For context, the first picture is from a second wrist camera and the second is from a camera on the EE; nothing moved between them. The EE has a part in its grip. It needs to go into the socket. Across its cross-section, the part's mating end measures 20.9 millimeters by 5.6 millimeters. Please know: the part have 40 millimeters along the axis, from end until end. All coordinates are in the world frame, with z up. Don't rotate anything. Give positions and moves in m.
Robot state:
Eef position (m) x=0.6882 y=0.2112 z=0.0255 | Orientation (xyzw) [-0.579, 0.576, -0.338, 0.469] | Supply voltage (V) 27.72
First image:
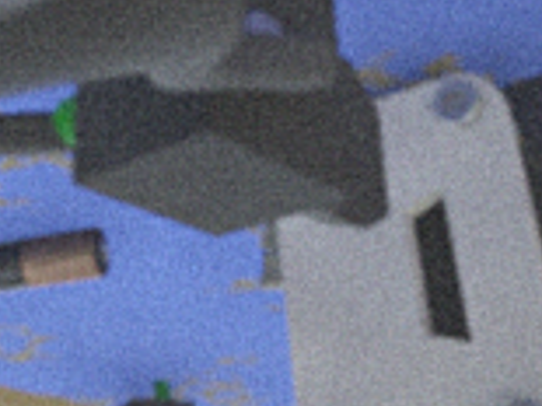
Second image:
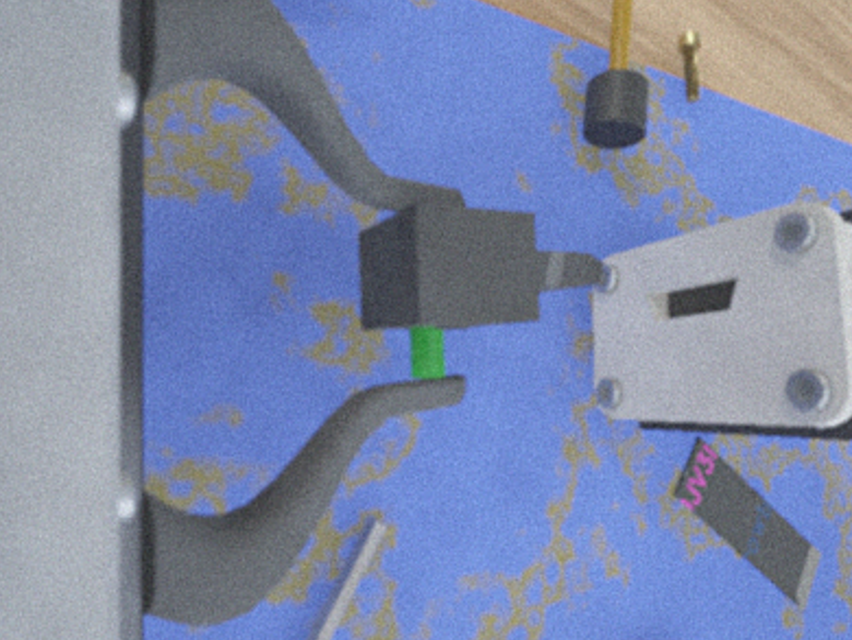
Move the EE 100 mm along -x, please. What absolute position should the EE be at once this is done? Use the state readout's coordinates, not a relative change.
x=0.5882 y=0.2112 z=0.0255
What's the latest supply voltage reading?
27.72 V
